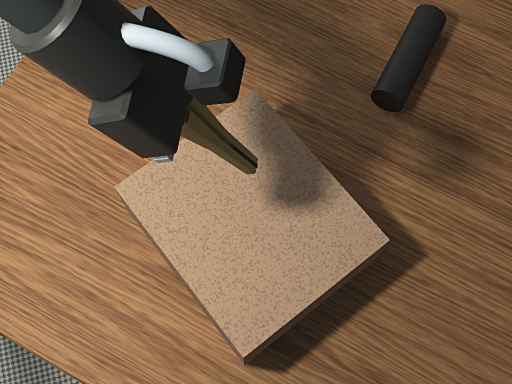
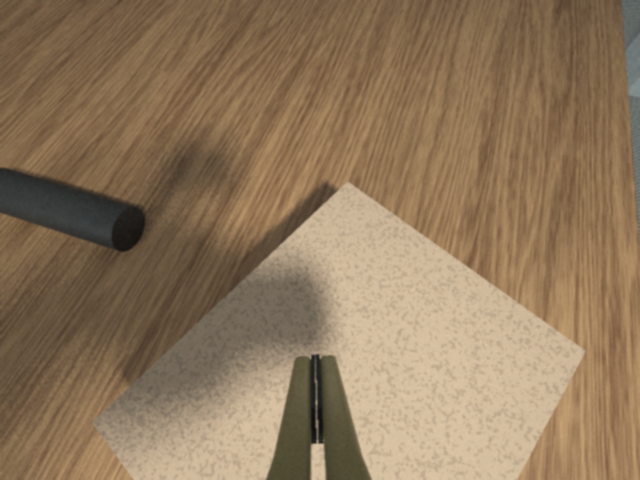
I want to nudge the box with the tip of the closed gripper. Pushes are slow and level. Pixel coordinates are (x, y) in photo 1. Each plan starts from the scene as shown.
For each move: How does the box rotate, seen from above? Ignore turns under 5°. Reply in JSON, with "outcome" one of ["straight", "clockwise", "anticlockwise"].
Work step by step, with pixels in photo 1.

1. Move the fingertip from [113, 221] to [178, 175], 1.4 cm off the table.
Center of mass: [250, 224]
Looking along the push, its line passes 9.7 cm left of the center of mass.
Pushing on the left turns it clockwise.
Answer: {"outcome": "clockwise"}

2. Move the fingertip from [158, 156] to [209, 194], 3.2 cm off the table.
Center of mass: [250, 224]
The line of the push goes through the center of mass.
That leaves almost no lever to turn it.
Answer: {"outcome": "straight"}
